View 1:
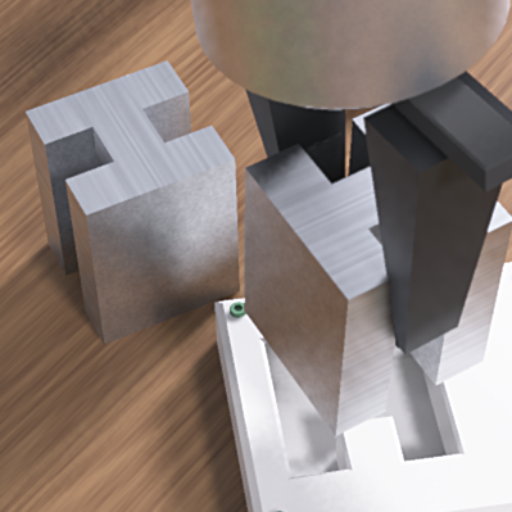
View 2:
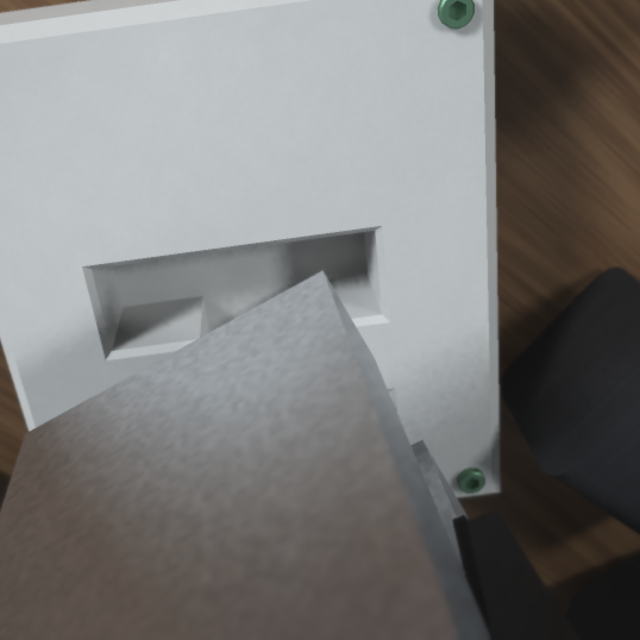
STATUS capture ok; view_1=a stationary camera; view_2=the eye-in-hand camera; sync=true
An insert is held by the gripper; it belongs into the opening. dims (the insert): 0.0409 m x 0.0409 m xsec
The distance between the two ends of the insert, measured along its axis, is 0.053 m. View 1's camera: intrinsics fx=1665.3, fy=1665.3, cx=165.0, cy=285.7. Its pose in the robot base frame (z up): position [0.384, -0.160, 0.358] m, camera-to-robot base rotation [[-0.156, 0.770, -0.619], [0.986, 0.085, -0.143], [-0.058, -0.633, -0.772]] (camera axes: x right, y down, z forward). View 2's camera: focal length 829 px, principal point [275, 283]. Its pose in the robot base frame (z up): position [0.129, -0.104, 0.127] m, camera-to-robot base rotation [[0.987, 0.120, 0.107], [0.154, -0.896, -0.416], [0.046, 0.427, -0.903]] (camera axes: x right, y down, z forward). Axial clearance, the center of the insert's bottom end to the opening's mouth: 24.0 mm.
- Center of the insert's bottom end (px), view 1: [362, 335]
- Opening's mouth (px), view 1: [359, 394]
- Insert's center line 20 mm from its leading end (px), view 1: [367, 285]
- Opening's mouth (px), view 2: [252, 374]
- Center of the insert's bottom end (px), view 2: [256, 474]
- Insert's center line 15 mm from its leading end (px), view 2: [266, 557]
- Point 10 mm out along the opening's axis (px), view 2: [254, 411]
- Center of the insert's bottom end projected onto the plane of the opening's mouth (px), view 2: [252, 374]
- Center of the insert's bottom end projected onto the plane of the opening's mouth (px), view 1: [358, 394]
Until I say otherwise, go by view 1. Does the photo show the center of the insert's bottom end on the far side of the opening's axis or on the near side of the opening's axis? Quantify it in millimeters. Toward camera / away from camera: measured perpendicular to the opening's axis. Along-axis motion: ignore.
0.1 mm to the far side
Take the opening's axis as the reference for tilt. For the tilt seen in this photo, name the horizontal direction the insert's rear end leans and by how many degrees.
Right, 2°
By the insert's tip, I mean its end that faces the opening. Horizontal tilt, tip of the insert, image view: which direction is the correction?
Right
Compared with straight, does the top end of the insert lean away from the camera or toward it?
toward
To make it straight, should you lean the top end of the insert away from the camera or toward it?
away
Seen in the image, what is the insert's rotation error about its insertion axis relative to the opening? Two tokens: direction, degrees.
anticlockwise 22
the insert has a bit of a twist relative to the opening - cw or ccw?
ccw
